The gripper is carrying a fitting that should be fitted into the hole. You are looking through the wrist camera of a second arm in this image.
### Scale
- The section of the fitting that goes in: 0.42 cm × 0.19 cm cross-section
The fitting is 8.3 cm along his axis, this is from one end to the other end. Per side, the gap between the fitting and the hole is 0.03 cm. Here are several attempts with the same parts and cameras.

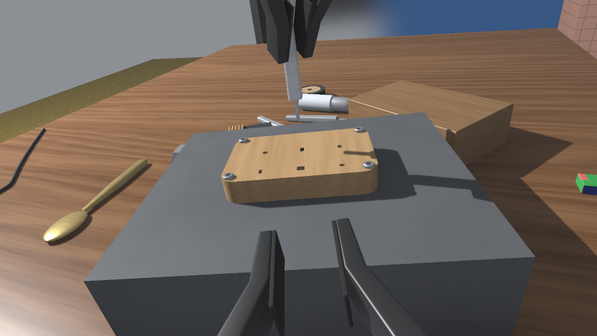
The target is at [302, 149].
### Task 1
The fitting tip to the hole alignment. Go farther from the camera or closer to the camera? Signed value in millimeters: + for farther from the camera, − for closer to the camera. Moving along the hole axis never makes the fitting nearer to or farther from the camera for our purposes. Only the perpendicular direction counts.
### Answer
0.1
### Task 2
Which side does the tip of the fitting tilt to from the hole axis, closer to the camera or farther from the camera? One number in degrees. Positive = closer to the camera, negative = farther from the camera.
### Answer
0
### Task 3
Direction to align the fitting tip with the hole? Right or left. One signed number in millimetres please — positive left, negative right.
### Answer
-0.1

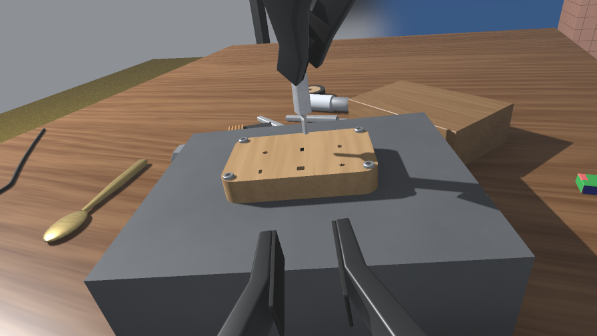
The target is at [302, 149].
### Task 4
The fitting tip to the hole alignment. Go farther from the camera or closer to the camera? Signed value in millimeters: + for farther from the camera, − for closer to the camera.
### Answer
5.5
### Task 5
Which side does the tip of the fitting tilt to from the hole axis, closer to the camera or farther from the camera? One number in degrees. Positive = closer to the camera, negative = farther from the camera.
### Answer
0
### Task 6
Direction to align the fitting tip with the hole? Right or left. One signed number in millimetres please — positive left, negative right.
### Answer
3.4

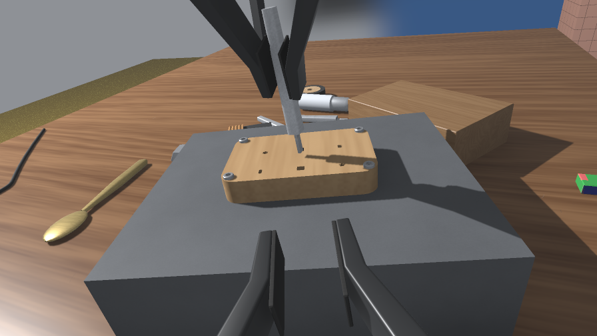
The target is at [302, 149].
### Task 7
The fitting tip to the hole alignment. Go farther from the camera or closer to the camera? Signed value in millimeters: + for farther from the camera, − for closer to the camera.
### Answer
9.0
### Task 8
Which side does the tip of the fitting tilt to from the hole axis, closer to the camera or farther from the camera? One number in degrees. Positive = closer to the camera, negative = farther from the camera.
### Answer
1
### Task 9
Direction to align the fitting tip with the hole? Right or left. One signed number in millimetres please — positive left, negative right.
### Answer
-1.1

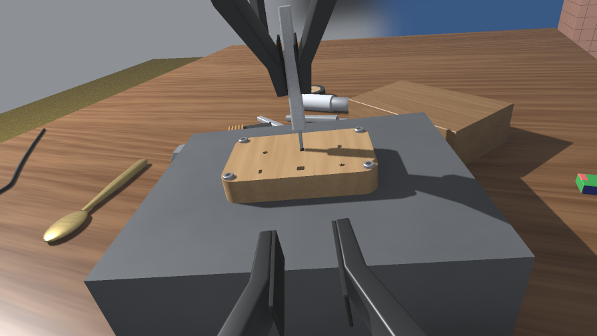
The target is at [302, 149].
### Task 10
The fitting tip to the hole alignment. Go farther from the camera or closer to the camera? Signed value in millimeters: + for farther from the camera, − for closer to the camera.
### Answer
0.0
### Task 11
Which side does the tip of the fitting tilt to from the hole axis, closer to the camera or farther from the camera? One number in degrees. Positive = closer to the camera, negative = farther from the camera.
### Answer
0
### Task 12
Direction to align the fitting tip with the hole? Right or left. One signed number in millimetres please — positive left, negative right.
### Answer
0.0

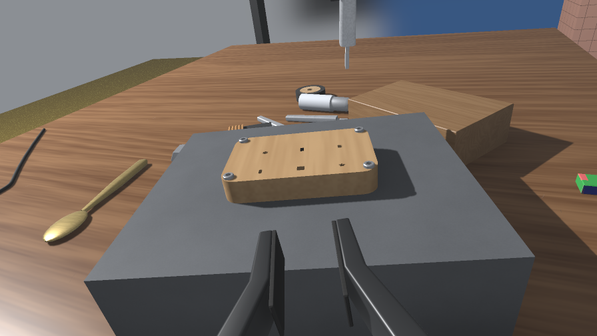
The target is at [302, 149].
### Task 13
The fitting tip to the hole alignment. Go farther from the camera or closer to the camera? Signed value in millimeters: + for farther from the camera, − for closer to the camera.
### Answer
1.3
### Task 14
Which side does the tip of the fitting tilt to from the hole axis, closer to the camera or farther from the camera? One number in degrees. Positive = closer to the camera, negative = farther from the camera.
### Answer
-10
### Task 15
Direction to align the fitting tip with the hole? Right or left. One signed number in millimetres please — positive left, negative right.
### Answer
31.3

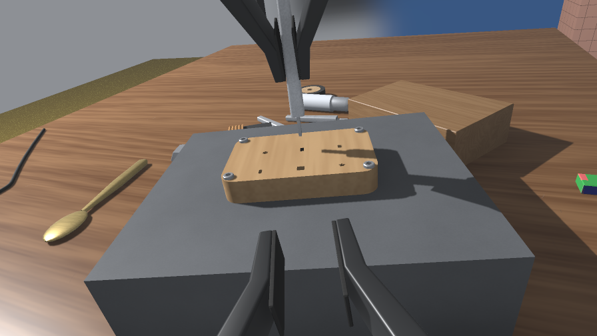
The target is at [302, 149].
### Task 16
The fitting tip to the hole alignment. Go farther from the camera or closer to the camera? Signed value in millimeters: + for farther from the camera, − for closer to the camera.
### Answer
0.3
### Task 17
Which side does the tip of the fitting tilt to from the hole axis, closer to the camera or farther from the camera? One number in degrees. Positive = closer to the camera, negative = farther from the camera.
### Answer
0
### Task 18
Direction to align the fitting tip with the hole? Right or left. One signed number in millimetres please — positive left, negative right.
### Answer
0.1
